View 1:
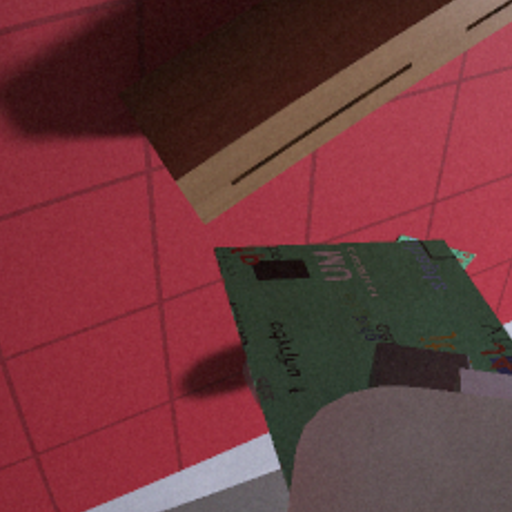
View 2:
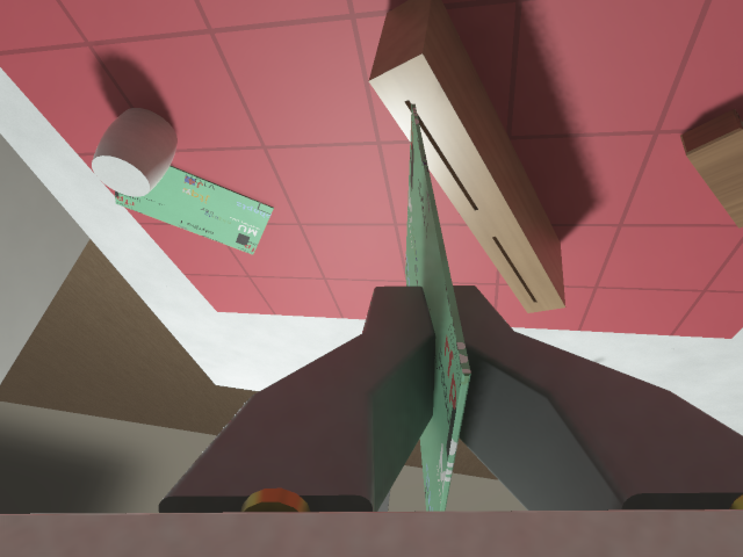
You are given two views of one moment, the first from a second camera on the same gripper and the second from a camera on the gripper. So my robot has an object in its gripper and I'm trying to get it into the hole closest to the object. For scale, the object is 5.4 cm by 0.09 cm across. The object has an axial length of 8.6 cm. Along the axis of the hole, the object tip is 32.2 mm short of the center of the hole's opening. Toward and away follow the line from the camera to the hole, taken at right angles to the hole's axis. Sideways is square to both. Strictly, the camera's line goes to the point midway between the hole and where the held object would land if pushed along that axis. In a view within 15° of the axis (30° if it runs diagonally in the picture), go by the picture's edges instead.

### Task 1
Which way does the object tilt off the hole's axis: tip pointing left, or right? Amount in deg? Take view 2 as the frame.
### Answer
left, 9°
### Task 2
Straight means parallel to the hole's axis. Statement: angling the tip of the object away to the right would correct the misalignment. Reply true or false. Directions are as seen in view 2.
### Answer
true
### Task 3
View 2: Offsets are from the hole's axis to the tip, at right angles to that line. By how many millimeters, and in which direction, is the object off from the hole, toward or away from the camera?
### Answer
14.2 mm toward the camera
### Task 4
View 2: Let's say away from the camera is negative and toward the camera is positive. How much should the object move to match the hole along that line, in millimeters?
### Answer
-14.2 mm
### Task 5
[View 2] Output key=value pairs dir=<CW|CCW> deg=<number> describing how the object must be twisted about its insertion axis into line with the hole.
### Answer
dir=CCW deg=31
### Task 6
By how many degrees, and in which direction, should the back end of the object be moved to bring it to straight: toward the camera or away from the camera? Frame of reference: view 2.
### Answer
18°, away from the camera
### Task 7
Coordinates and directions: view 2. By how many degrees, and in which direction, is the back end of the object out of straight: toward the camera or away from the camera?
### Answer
18°, toward the camera
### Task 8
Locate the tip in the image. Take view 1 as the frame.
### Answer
(333, 244)
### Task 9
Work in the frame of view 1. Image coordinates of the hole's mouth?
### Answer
(323, 122)
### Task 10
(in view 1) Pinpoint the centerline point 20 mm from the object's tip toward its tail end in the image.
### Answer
(359, 296)
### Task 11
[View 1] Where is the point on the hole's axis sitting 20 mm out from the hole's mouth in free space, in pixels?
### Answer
(366, 168)
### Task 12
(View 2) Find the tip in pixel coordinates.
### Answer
(409, 197)
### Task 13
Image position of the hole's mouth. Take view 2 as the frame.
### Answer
(445, 161)
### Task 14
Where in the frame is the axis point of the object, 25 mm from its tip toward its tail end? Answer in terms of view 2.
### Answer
(415, 248)
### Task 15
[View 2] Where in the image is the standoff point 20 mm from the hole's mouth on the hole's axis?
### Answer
(441, 203)
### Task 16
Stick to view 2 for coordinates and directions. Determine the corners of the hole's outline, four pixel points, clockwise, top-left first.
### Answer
(405, 103), (409, 101), (477, 208), (473, 209)
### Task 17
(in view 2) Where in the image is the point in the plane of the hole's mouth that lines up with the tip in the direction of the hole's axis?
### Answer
(420, 125)
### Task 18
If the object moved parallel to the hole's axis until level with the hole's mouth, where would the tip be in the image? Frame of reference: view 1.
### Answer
(266, 162)
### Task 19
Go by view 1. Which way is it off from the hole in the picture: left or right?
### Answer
Left
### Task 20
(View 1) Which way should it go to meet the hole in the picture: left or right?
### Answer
Right
